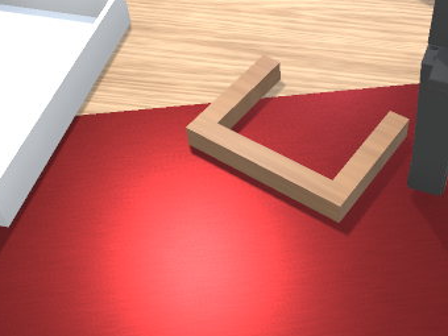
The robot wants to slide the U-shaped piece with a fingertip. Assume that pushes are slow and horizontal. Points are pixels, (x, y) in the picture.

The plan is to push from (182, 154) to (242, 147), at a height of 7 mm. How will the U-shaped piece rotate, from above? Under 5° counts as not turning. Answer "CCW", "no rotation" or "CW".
CW
